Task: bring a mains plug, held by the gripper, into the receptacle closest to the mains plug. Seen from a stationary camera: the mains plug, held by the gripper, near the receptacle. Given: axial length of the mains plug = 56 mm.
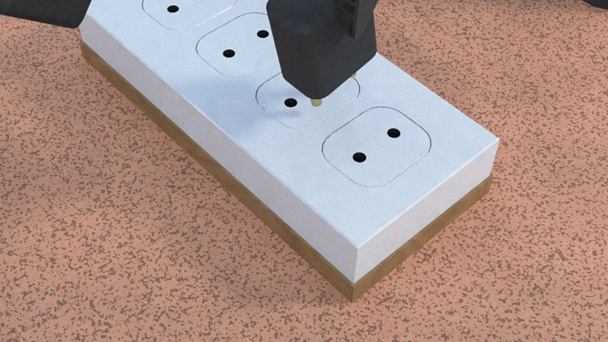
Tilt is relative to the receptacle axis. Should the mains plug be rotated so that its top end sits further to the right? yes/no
yes
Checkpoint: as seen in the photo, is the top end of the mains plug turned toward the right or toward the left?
left
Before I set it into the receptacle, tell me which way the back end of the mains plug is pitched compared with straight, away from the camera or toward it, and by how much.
Toward the camera by 9°
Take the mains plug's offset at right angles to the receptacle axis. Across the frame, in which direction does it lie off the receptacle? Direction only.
right
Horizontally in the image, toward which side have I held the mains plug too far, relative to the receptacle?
The right.
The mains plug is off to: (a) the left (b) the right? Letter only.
b
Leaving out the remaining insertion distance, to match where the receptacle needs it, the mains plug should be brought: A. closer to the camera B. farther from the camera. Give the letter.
B
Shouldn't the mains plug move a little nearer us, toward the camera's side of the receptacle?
No
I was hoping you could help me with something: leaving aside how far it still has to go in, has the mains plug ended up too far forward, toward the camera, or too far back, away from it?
forward
